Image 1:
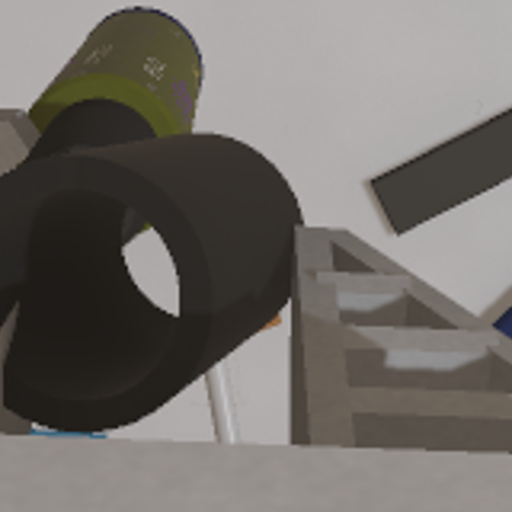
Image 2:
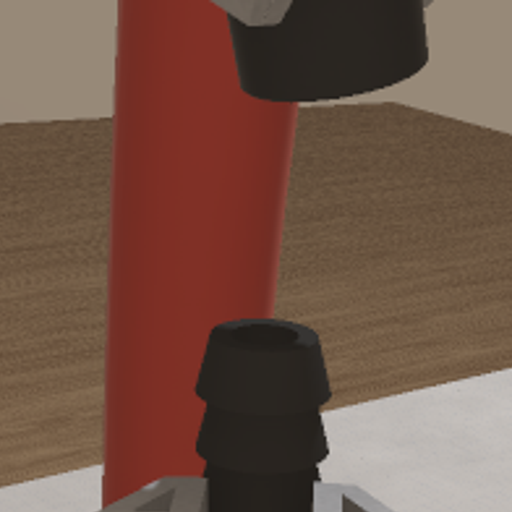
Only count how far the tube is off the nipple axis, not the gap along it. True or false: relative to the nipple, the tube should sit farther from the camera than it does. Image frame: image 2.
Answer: False
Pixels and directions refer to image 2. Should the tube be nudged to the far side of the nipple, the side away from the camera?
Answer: No
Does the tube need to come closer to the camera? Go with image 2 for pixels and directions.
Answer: Yes.
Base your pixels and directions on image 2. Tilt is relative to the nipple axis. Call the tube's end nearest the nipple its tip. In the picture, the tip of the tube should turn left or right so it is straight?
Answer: left
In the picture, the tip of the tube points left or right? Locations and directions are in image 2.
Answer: right
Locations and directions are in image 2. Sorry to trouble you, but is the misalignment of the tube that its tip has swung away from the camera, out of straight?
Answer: Yes
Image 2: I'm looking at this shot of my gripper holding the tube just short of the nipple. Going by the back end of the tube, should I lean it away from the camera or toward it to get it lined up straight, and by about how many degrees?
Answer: Away from the camera, 6°
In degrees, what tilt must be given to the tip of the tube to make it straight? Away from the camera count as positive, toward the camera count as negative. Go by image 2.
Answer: -6°
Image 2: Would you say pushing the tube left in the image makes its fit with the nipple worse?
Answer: No
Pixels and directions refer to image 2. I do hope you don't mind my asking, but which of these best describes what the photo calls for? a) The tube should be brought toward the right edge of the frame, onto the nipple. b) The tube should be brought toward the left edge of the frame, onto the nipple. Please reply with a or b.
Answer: b
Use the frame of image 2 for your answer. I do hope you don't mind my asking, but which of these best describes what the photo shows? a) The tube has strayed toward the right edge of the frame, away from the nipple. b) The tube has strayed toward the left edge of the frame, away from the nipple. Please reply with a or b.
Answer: a
